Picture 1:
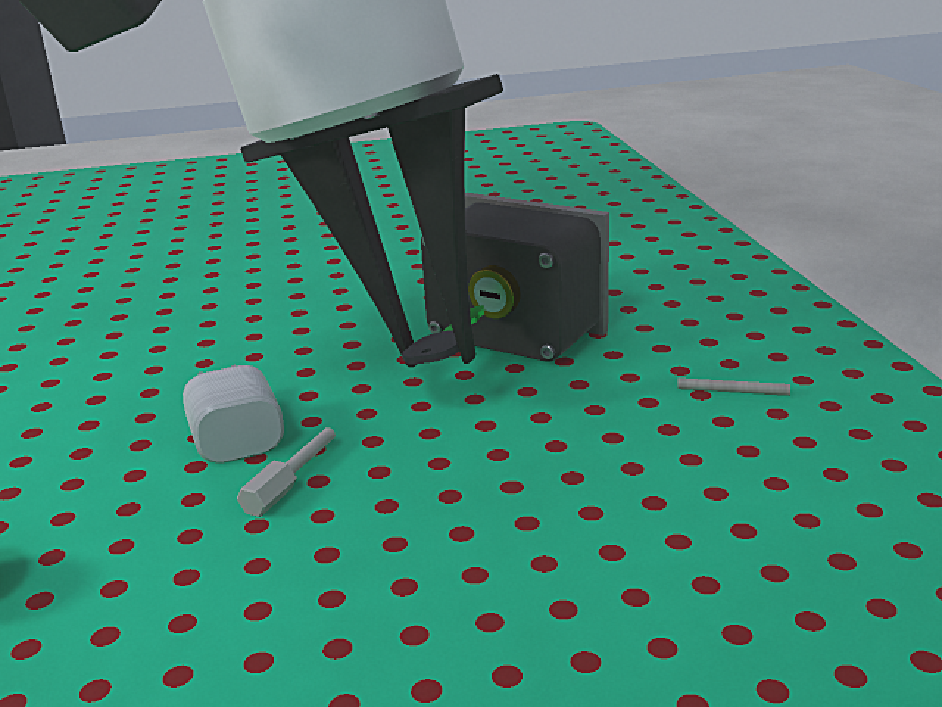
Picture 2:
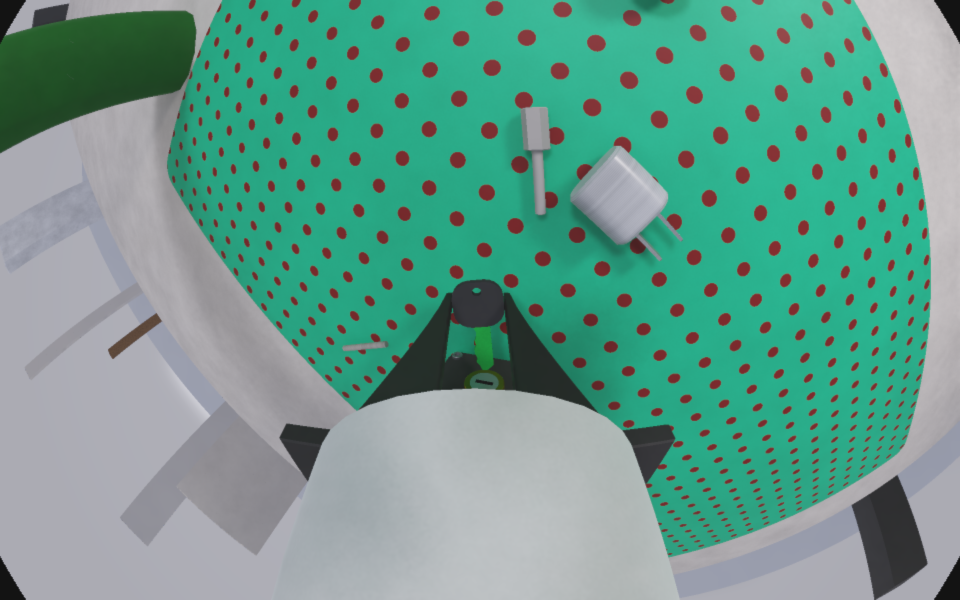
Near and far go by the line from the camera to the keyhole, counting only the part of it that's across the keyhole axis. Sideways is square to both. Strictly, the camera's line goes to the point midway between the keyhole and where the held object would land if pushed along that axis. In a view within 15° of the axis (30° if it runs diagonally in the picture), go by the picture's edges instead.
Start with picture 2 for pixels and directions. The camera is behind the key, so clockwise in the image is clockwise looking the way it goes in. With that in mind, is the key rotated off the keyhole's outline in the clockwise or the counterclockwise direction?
It's rotated off in the counterclockwise direction.

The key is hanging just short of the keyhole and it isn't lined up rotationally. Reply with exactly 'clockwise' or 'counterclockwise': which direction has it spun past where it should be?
counterclockwise

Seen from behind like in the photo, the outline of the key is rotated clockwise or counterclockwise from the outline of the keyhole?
counterclockwise

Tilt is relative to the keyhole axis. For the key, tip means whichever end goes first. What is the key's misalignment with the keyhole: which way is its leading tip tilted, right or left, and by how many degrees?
Right, 5 degrees

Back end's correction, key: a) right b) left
a

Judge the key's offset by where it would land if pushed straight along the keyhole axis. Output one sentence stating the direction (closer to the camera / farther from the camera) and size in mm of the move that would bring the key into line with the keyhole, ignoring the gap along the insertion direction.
Move it 2.6 mm closer to the camera.
